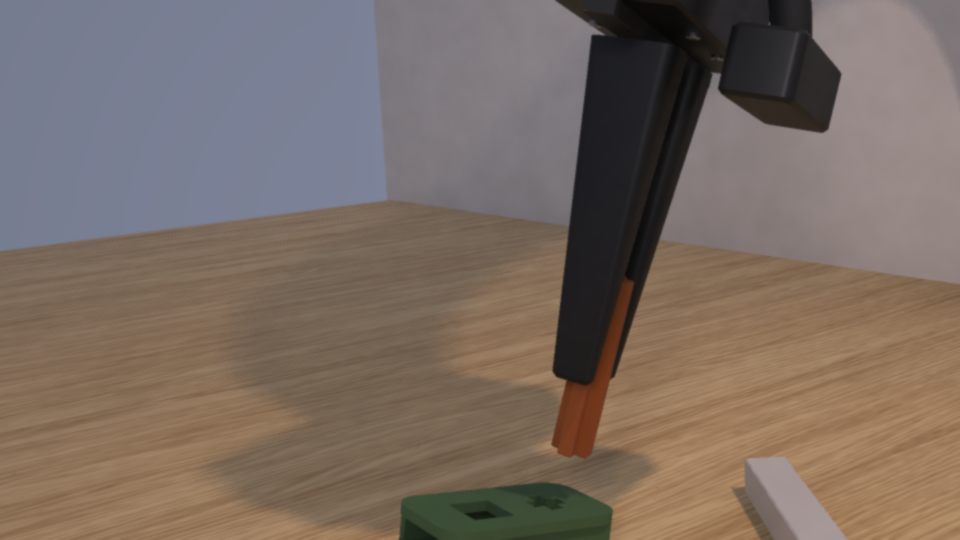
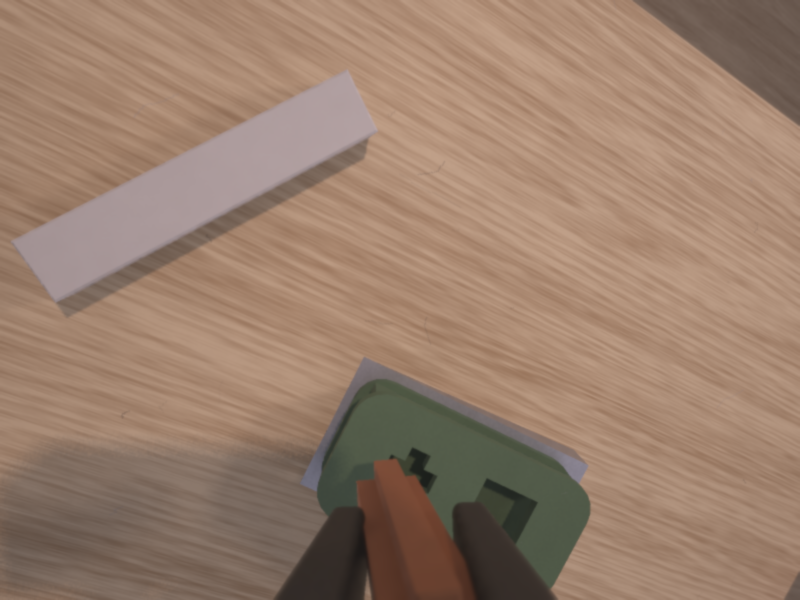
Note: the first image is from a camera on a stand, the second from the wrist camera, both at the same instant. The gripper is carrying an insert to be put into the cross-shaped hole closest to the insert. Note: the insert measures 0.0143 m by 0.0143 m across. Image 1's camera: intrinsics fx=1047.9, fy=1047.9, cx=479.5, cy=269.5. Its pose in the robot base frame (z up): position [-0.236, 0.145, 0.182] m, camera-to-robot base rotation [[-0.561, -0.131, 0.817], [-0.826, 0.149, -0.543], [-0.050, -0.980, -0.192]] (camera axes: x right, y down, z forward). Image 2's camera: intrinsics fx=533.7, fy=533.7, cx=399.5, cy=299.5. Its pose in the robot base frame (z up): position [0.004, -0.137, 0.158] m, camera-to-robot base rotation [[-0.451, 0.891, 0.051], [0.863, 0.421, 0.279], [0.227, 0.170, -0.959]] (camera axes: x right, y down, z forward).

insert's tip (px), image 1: (570, 450)
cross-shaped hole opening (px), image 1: (545, 502)
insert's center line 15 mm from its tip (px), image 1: (580, 413)
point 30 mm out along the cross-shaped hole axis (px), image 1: (554, 422)
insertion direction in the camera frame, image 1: [-0.10, 0.99, 0.09]
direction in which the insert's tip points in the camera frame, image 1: [-0.20, 0.96, 0.21]
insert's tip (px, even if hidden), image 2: (386, 489)
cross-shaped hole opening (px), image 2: (409, 474)
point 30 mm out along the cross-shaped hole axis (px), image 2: (420, 529)
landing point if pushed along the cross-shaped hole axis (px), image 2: (383, 458)
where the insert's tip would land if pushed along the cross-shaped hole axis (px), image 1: (565, 501)
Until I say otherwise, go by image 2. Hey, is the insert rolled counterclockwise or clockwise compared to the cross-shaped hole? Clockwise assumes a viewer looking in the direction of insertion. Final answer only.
counterclockwise
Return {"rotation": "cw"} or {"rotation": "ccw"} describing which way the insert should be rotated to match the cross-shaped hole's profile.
{"rotation": "cw"}
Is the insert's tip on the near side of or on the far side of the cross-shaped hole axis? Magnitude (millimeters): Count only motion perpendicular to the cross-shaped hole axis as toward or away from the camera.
near side, 5.7 mm
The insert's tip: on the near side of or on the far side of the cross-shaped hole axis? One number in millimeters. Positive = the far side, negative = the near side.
-5.7
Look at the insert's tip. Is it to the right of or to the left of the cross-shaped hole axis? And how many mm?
left, 6.6 mm
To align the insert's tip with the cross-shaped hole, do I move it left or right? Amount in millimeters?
right, 6.6 mm
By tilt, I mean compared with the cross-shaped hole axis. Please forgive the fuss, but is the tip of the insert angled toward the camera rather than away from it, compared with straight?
No
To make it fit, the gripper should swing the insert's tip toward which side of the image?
Right
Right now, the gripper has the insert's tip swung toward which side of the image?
Left
